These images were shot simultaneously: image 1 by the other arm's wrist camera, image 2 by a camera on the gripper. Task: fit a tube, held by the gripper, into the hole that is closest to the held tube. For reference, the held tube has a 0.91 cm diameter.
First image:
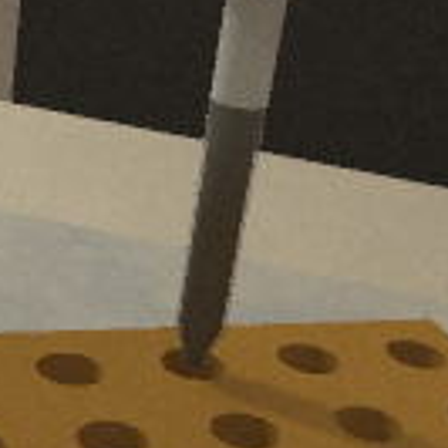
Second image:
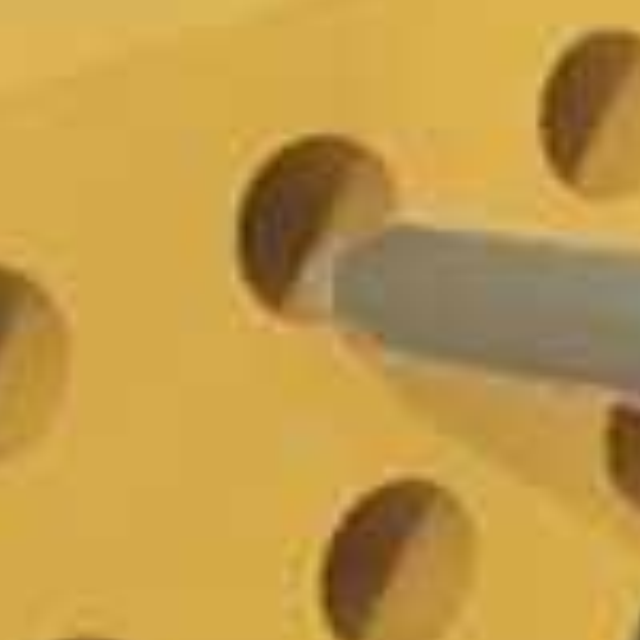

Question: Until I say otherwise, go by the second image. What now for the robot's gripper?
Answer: Shift the tube 2.8 mm toward the top of the picture. Then guide it straight in.
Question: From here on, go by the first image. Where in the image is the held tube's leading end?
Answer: (192, 369)
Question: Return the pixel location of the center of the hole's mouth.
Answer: (193, 363)
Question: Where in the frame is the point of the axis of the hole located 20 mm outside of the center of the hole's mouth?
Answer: (213, 261)
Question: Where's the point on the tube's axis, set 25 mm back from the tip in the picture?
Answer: (215, 238)
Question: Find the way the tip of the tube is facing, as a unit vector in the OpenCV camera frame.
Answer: [-0.11, 0.84, 0.53]
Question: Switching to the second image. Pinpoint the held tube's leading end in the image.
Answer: (315, 273)
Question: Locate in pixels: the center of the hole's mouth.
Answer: (321, 229)
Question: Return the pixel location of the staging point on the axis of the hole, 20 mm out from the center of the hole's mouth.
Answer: (531, 264)
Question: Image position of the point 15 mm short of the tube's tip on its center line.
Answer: (467, 297)
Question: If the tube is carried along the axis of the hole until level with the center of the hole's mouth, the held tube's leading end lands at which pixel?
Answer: (314, 273)
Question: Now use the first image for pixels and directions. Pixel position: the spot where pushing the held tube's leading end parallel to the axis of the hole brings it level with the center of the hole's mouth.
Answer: (192, 370)
